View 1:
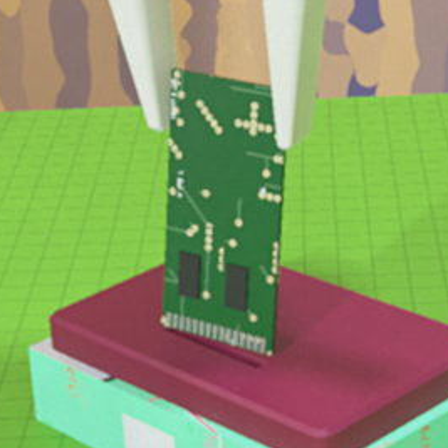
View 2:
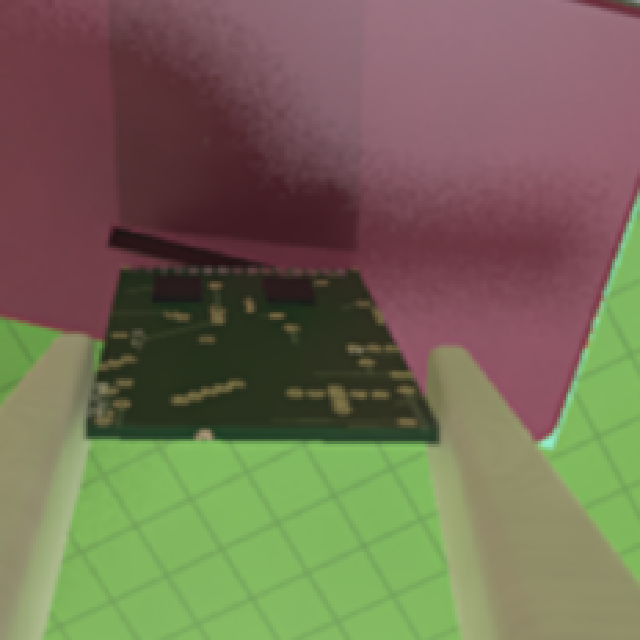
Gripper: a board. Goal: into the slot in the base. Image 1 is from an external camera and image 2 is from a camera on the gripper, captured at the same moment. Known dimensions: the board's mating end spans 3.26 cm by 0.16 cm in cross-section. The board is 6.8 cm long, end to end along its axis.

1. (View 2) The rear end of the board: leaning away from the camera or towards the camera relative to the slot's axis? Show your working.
If it were straight, the board would be seen about 20° from end-on
It's seen about 13° from end-on
Its rear end leans 20 - 13 = 7° towards the camera, so its tip points away from the camera
Answer: towards
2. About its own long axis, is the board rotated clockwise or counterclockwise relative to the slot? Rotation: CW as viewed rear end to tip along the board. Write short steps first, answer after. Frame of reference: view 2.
Across its tip, its midline runs from (120, 271) to (357, 274)
Matched to the slot, that would run from (123, 244) to (353, 300)
So it's rolled about 13° counterclockwise
Answer: counterclockwise
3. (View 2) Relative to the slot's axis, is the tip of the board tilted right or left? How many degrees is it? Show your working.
Tip at (239, 272)
50 mm back along its center line: (254, 378)
If it were straight, that would be at (234, 433)
The difference has a component of 18.0 px right
At about 9.64 px/mm, that's 18.0 / 9.64 = 1.9 mm
Its rear end leans asin(1.9 / 50) = 2° that way, so its tip points left
Answer: left, 2°
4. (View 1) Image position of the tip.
(217, 339)
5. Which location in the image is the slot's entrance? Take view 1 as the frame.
(213, 345)
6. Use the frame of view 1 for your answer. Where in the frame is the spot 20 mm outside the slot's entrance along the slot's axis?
(209, 274)
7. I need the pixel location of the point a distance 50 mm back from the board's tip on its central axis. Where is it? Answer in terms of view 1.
(226, 149)
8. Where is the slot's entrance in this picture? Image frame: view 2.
(229, 265)
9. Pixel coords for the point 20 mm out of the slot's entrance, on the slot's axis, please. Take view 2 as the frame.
(226, 318)
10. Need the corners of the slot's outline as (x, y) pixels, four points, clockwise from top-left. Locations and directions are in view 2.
(112, 226), (350, 284), (344, 304), (108, 246)
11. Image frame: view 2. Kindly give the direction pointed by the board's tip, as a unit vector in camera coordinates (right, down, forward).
[0.00, -0.17, 0.99]
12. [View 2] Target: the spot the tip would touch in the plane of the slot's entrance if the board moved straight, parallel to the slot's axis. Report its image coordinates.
(239, 267)
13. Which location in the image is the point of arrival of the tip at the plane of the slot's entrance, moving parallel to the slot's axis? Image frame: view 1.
(217, 346)
